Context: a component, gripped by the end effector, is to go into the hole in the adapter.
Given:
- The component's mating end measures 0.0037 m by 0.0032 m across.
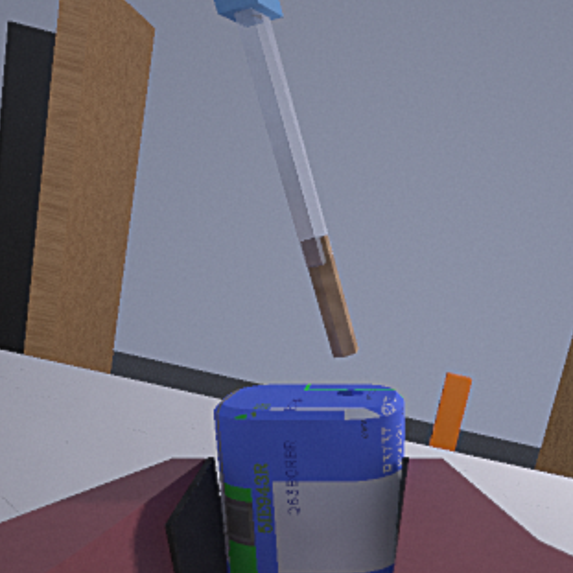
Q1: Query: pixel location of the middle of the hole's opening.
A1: (349, 392)
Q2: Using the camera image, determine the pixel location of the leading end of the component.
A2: (346, 353)
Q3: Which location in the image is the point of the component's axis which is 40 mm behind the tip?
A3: (252, 17)
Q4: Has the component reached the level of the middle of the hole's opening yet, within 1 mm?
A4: No
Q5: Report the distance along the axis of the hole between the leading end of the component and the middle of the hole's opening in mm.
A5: 5 mm
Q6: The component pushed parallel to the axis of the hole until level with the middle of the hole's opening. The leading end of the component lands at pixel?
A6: (347, 391)
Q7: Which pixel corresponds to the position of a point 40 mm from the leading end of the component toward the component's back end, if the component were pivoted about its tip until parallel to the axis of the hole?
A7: (334, 18)
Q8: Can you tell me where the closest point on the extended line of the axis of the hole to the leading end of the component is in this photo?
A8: (348, 355)
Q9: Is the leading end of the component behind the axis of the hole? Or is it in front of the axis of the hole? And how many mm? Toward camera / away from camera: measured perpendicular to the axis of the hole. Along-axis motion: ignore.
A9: Behind, 1 mm
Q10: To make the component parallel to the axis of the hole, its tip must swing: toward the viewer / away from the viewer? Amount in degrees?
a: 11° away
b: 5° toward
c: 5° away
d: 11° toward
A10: b
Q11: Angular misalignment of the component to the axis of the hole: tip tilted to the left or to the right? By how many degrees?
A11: Right, 13°
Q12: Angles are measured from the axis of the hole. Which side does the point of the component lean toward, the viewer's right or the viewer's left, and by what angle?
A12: The viewer's right, 13°
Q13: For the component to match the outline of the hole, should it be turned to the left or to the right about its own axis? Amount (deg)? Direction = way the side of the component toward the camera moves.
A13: Can't tell exactly from this view: somewhere between 6° left and 26° right. A closer look or another angle would help.
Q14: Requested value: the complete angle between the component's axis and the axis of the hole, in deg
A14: 14°
